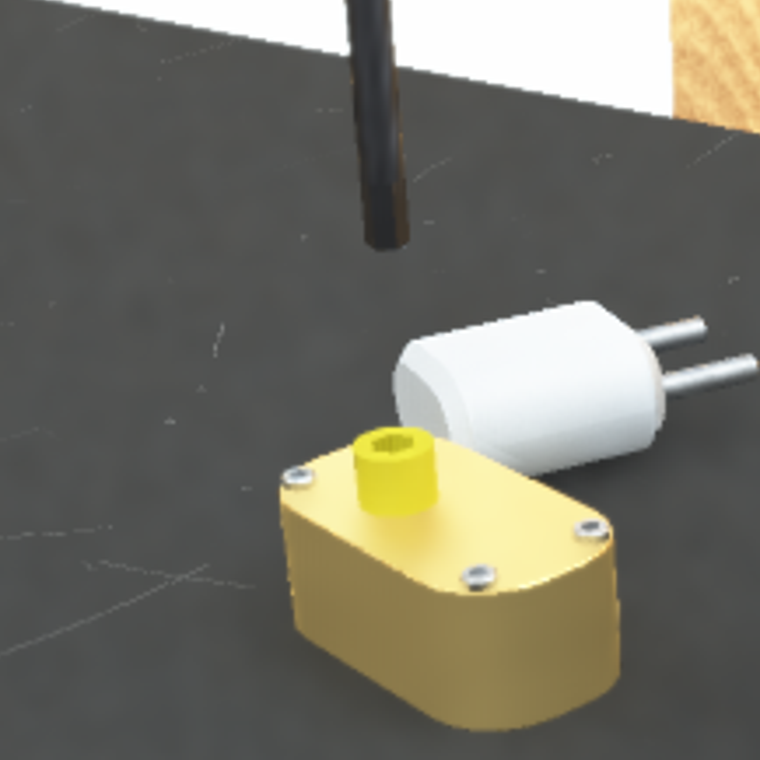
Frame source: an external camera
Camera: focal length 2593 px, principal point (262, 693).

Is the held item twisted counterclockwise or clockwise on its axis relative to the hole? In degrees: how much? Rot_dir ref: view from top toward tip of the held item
Hard to tell from this view: probably between 2° counterclockwise and 39° counterclockwise. A closer look or another angle would help.
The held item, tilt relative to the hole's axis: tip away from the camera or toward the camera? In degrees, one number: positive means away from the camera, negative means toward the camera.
1
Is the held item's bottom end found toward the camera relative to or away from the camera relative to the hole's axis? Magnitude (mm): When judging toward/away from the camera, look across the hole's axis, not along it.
away, 15.4 mm
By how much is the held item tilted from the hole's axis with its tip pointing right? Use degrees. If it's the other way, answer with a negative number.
-1
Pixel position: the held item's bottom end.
(388, 244)
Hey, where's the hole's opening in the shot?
(393, 443)
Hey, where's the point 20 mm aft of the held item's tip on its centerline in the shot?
(376, 107)
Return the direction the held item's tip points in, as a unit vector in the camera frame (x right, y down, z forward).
[0.10, 0.85, 0.51]
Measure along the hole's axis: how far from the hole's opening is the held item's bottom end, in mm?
23.6 mm
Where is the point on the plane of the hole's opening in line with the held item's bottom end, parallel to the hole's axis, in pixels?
(403, 398)
